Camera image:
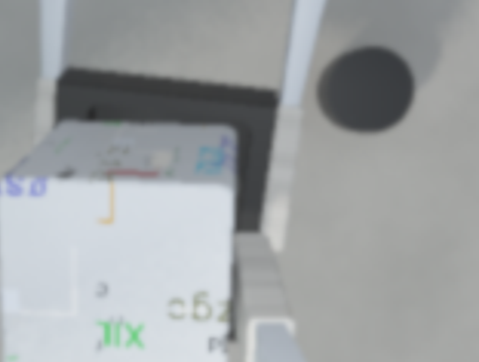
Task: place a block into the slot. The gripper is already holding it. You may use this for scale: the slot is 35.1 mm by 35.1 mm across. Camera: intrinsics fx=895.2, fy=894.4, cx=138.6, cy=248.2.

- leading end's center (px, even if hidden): [144, 211]
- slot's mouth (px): [162, 190]
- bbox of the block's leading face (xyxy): [57, 123, 234, 295]
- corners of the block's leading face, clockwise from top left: [57, 123], [234, 128], [226, 295], [60, 287]
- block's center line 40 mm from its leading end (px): [115, 286]
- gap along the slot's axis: 26.3 mm
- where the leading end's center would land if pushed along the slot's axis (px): [157, 170]

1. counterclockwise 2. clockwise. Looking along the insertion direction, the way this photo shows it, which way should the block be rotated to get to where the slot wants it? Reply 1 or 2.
2

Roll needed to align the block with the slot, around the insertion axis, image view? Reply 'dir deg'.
cw 4.8

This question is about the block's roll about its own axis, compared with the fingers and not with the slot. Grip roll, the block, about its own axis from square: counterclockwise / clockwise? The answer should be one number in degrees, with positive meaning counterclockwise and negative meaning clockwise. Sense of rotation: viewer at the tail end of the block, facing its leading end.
-0.2

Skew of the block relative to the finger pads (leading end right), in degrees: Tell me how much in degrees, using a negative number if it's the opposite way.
4.5

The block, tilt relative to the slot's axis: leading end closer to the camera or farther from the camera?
farther

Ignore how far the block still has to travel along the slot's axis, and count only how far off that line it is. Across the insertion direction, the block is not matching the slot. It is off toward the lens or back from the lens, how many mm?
Toward the lens, 4.1 mm.
